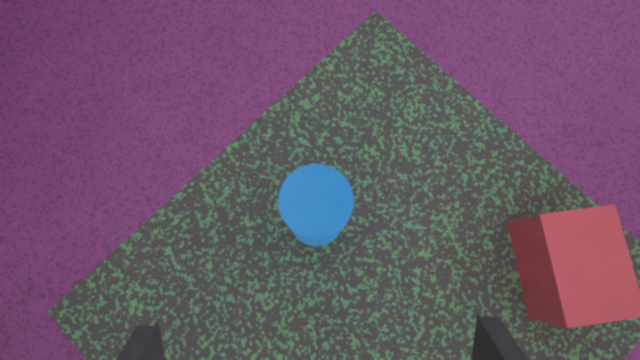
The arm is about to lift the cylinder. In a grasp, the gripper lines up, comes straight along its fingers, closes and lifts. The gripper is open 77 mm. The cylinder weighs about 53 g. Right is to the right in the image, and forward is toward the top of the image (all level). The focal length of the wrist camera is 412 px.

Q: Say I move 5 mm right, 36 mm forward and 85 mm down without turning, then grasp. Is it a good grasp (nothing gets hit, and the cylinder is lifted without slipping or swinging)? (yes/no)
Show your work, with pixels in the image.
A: Open fingertips: [246, 228] and [411, 224]
Their height above the table: 54 mm
Way in: clear.
The fingers overlap it by 22 mm from their tips.
Width at the pads: 29 mm
Once gripped, the pads press on it about 15° from head-on.
Weight: about 53 g
Center of mass: [316, 211]
The pads can hold that.
Answer: yes
